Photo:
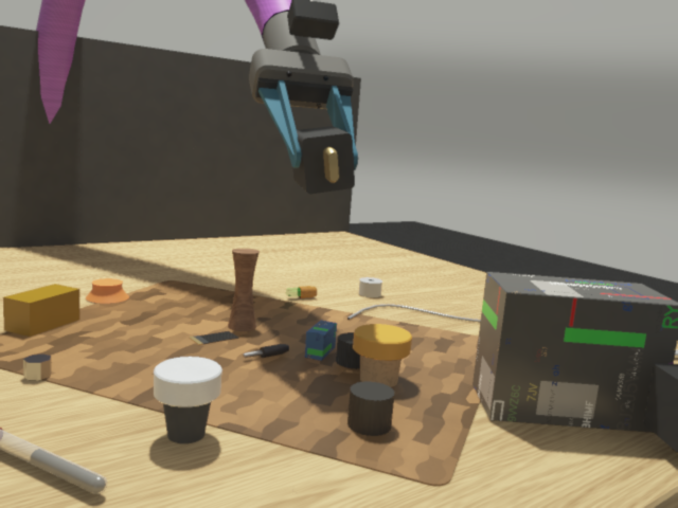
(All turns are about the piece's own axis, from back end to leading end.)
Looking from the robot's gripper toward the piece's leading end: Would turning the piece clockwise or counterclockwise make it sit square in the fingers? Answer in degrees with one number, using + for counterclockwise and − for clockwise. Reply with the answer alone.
10
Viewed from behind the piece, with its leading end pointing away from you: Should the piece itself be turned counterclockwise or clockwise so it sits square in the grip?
counterclockwise
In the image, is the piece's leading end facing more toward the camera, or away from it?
toward
